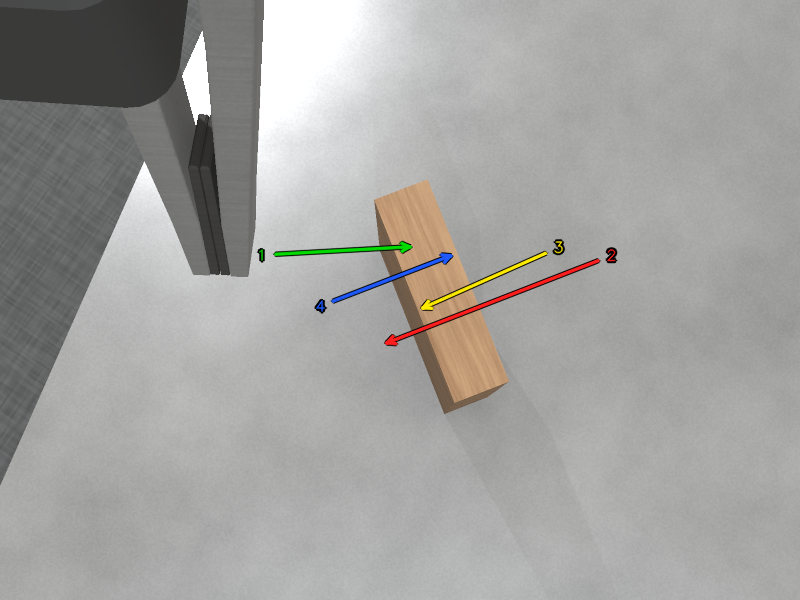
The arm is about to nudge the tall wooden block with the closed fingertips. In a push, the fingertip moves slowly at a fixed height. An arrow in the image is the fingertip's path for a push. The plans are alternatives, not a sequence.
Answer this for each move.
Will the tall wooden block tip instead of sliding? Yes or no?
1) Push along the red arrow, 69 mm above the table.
Yes
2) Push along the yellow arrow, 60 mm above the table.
Yes
